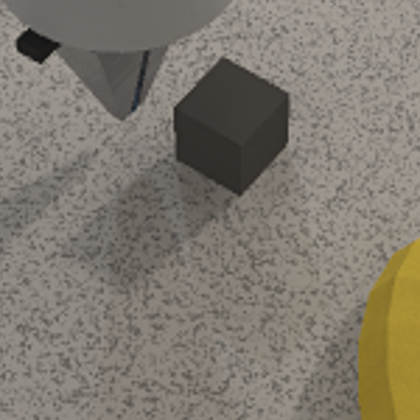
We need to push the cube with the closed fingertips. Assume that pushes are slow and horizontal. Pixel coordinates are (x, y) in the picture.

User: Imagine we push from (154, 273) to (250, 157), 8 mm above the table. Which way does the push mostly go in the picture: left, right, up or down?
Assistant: up

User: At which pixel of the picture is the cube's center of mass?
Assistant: (231, 126)

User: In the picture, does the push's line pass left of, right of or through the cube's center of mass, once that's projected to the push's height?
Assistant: Right of it

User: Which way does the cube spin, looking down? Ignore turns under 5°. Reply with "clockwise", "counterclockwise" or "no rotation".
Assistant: counterclockwise
